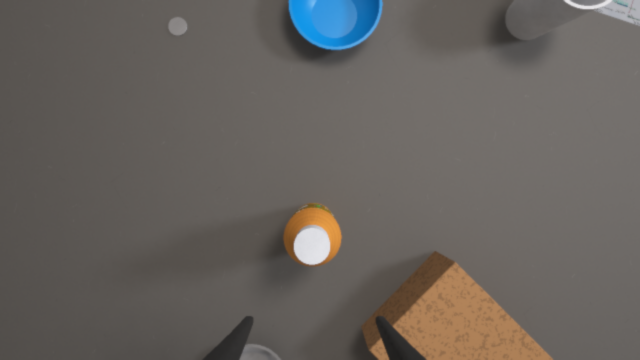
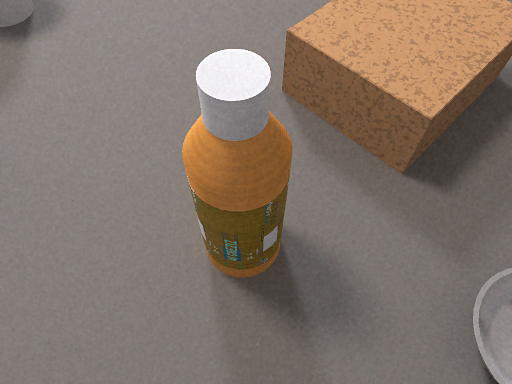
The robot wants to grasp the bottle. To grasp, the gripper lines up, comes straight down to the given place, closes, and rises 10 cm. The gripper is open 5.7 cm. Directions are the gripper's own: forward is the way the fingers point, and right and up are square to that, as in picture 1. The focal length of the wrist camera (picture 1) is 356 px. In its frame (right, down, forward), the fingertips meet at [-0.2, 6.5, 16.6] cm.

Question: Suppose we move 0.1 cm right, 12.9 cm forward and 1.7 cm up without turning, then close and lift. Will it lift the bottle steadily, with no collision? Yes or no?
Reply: Yes

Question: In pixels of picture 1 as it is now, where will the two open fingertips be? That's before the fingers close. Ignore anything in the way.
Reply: [281, 240] and [350, 240]

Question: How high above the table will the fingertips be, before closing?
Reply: 12.8 cm
